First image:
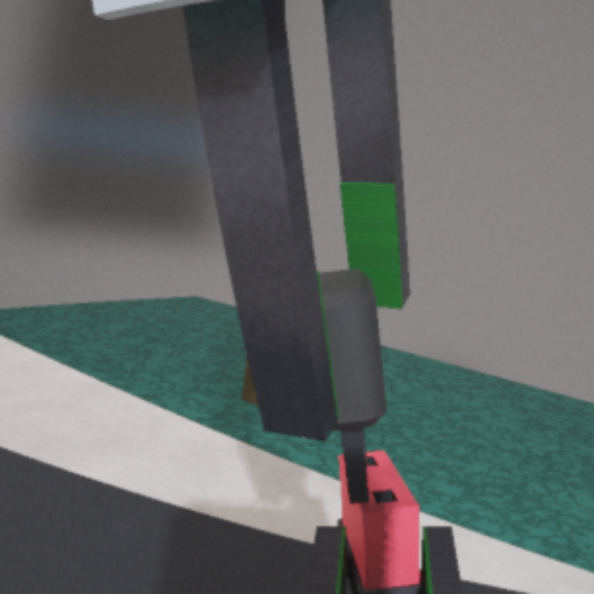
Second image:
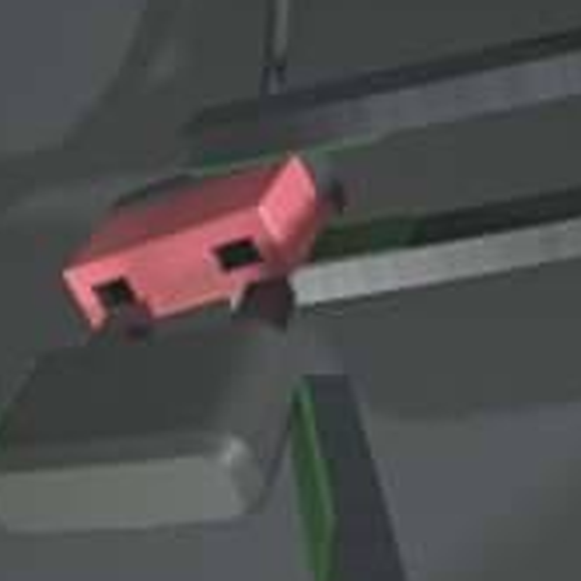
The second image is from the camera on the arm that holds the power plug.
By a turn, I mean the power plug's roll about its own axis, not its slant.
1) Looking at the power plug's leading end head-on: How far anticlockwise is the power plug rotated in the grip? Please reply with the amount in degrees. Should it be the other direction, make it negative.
-23.5
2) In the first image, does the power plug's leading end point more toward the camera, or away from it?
away
